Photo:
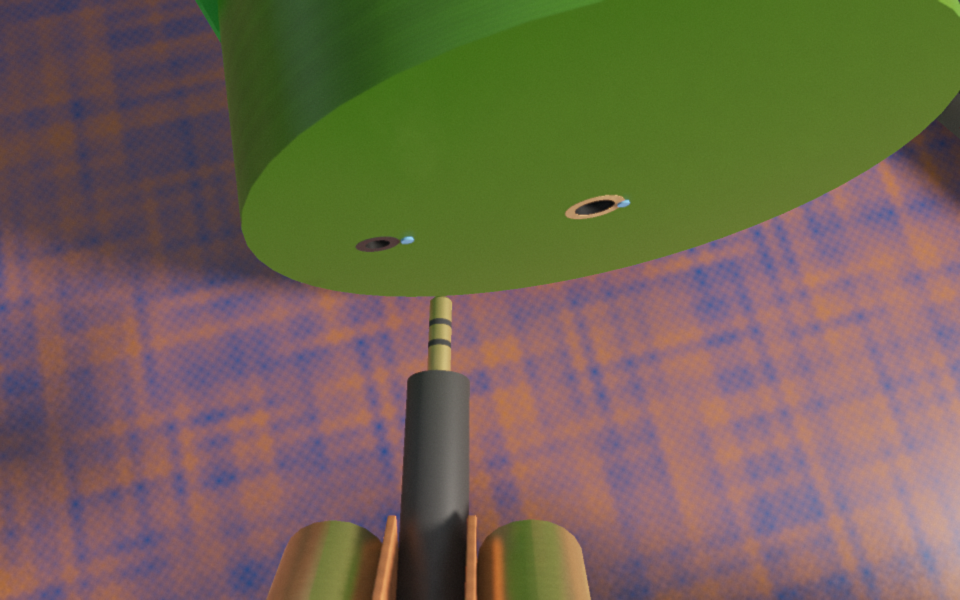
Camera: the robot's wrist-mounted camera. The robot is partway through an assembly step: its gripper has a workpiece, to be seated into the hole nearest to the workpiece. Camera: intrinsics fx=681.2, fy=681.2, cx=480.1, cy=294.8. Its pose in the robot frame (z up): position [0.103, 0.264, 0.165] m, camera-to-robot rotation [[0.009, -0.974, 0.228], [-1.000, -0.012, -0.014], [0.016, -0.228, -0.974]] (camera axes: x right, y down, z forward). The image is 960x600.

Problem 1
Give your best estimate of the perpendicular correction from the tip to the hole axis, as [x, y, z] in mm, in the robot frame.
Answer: [-1.6, 8.5, -0.9]
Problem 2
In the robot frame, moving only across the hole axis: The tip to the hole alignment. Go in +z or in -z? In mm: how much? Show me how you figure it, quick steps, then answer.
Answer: Move right ≈ -8.6 mm, along [0.19, -0.98, -0.04]
Move away from the camera ≈ 1.2 mm, along [-0.01, 0.04, -1.00]
z: -8.6 × -0.04 + 1.2 × -1.0 = -0.9 mm
Answer: 0.9 mm -z
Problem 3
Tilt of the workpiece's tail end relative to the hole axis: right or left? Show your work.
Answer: Tip at (440, 299)
30 mm back along its center line: (435, 490)
If it were straight, that would be at (474, 492)
The difference has a component of 39.2 px left
At about 6.99 px/mm, that's 39.2 / 6.99 = 5.6 mm
Its tail end leans asin(5.6 / 30) = 11° that way, so its tip points right
Answer: left
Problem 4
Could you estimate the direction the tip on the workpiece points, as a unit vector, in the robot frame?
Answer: [0.96, 0.01, -0.27]
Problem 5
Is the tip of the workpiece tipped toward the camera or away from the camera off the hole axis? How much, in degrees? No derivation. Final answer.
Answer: 16 degrees away
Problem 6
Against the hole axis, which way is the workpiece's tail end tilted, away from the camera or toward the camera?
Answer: toward
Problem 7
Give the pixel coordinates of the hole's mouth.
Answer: (377, 244)
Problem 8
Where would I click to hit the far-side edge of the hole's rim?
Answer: (378, 248)
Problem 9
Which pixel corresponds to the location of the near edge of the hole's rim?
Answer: (376, 240)
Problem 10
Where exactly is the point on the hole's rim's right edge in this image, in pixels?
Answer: (390, 242)
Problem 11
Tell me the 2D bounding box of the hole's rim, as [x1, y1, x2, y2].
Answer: [365, 239, 390, 248]
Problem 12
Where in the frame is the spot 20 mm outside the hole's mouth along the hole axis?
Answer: (396, 364)
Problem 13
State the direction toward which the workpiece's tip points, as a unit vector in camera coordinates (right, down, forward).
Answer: [0.00, -0.87, 0.48]
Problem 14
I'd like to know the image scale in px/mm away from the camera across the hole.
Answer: 2.0
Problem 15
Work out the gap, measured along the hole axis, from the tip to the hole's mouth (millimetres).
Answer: 11.2
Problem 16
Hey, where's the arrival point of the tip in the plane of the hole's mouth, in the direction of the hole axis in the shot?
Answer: (429, 233)
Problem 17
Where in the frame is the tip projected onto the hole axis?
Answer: (388, 310)
